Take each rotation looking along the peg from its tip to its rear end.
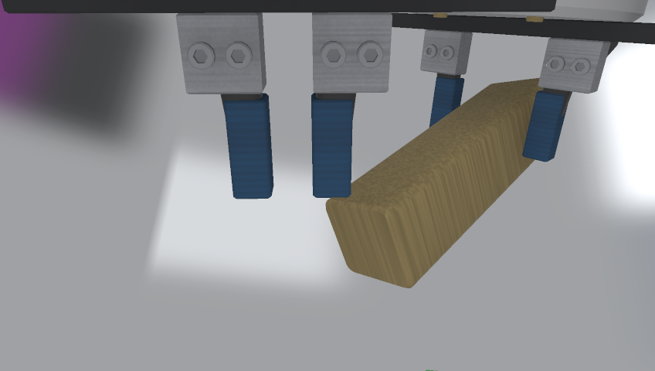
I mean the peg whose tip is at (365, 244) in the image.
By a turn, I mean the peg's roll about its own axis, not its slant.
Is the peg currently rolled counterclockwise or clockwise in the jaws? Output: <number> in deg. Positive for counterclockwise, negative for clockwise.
15.0
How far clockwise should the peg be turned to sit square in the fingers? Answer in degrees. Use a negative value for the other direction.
15.0
